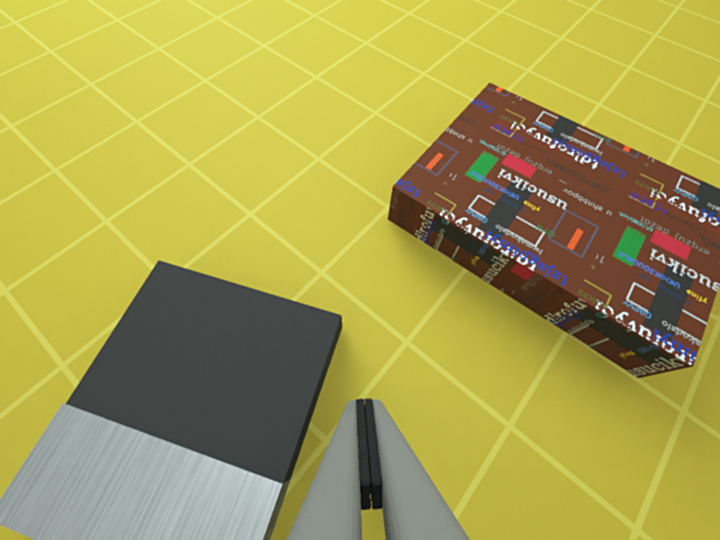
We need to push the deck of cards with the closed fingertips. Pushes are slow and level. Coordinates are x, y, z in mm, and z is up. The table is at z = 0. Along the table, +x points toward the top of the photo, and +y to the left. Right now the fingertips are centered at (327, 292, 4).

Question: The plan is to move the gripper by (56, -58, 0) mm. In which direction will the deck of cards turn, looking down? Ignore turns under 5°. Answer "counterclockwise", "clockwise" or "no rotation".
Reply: no rotation
